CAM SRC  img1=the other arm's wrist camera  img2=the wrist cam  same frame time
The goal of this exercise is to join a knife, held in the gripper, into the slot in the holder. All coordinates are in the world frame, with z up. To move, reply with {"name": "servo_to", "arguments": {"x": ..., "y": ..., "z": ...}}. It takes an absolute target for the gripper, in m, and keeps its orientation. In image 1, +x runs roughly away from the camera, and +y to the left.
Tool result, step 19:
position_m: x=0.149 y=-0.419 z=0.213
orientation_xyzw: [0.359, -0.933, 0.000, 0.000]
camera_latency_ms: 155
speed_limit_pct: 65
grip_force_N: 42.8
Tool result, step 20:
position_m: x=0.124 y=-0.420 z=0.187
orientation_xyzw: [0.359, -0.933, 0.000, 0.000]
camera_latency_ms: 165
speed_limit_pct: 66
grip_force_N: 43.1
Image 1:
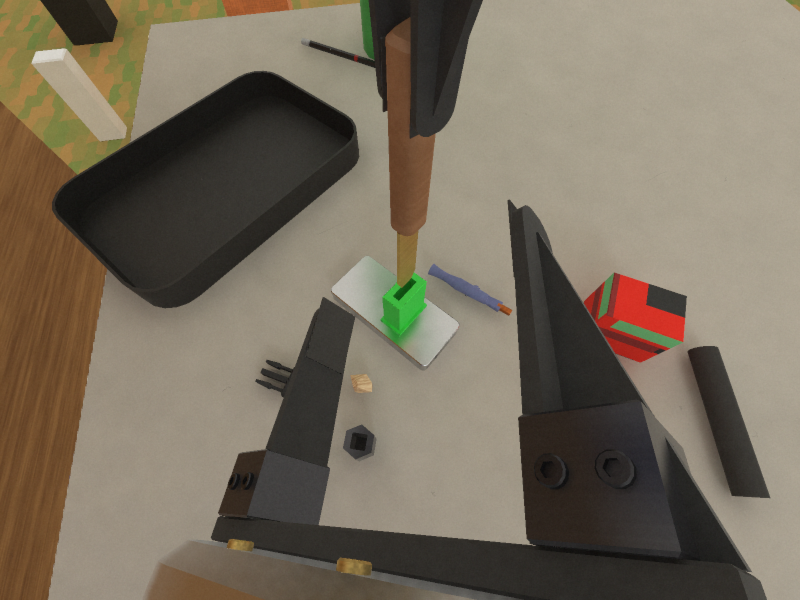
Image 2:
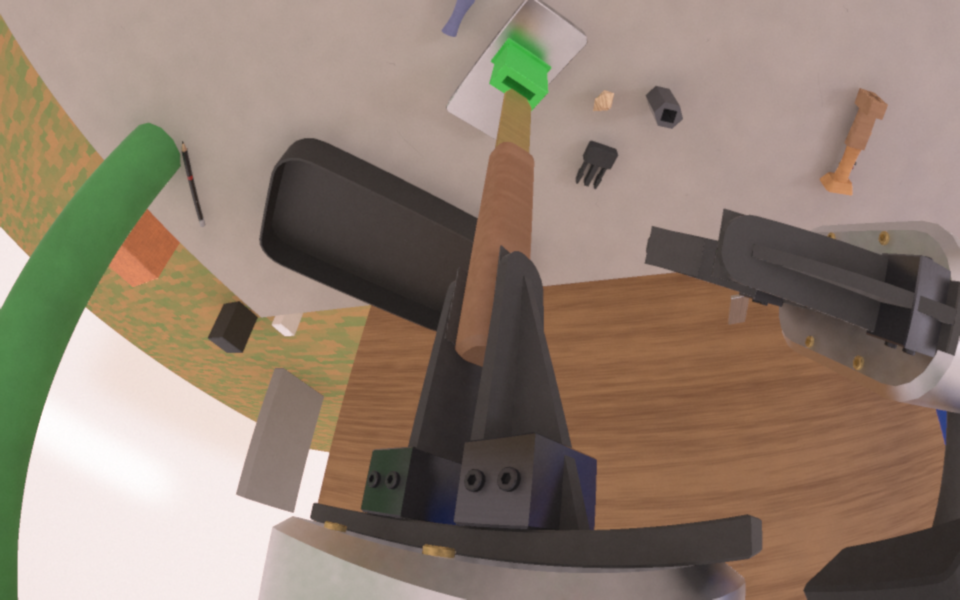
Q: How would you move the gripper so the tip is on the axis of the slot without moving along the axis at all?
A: {"name": "servo_to", "arguments": {"x": 0.124, "y": -0.419, "z": 0.187}}
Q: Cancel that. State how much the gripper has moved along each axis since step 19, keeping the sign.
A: x=-0.025 y=-0.001 z=-0.026
